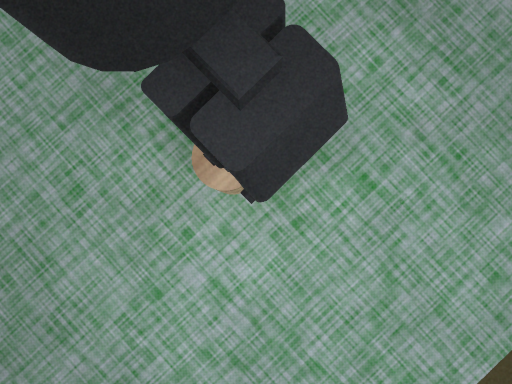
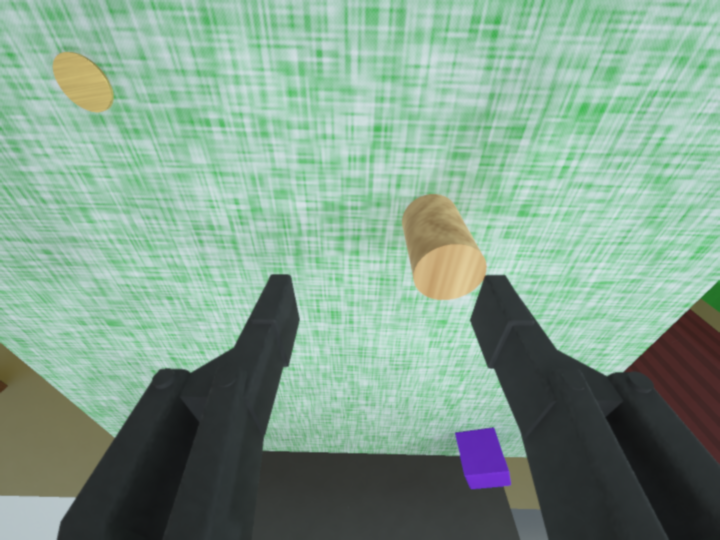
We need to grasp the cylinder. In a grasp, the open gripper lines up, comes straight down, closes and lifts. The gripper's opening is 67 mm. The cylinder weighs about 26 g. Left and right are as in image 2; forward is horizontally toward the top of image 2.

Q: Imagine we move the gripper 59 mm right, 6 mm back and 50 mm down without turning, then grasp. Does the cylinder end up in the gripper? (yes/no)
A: no

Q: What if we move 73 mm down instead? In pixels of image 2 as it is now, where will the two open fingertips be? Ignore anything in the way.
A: (320, 210) and (437, 210)

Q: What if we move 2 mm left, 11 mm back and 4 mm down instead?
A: (297, 310) and (461, 311)

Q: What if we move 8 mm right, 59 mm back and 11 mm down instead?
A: (331, 363) and (457, 364)

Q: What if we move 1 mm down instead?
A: (296, 296) and (475, 297)

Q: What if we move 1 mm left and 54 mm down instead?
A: (313, 227) and (442, 226)

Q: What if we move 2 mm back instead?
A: (297, 303) and (474, 303)

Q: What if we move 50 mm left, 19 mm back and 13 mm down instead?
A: (196, 307) and (343, 307)

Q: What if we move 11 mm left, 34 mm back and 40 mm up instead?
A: (255, 453) and (454, 456)
